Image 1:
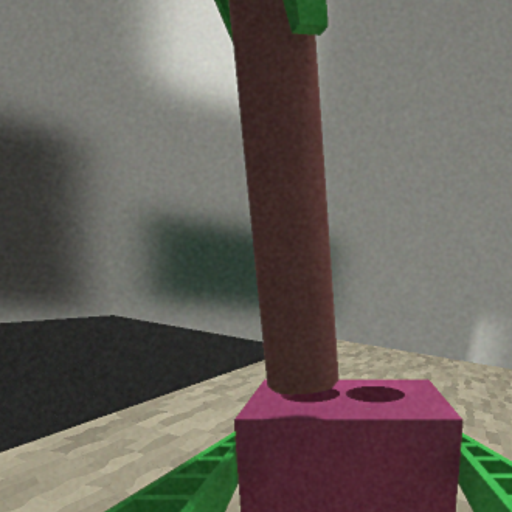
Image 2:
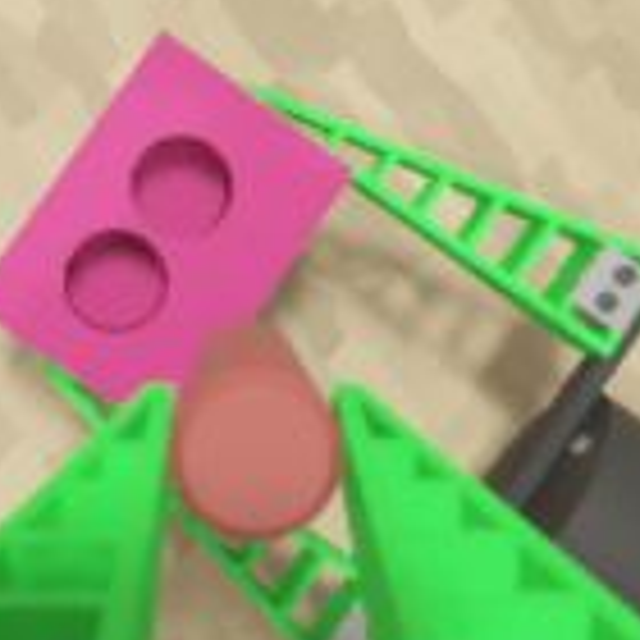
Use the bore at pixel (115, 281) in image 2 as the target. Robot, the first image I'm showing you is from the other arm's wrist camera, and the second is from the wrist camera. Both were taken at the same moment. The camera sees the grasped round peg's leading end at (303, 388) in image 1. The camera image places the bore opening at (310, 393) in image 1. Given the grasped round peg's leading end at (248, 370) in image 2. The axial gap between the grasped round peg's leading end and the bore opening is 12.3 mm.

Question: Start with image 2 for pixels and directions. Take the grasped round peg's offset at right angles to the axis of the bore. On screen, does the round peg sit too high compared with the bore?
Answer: No
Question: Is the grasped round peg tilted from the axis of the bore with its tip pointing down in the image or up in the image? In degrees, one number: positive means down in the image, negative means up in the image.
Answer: 0
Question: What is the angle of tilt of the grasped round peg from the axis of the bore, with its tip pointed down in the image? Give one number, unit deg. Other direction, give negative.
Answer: 0
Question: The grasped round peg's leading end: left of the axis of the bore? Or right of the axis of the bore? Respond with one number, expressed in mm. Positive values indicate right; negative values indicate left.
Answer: +30.1
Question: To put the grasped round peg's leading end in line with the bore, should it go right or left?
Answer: left
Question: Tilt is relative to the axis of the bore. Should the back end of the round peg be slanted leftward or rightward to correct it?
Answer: It should be slanted rightward.
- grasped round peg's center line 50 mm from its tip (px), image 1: (290, 227)
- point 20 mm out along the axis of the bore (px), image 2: (116, 282)
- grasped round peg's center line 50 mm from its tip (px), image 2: (250, 396)
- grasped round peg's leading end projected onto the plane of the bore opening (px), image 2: (242, 365)
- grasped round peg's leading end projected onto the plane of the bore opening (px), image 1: (304, 423)
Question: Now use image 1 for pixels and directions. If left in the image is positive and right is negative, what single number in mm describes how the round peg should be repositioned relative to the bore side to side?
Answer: -2.3 mm
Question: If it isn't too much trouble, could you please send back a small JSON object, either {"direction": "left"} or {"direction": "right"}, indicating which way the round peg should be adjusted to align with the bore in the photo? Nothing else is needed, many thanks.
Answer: {"direction": "right"}
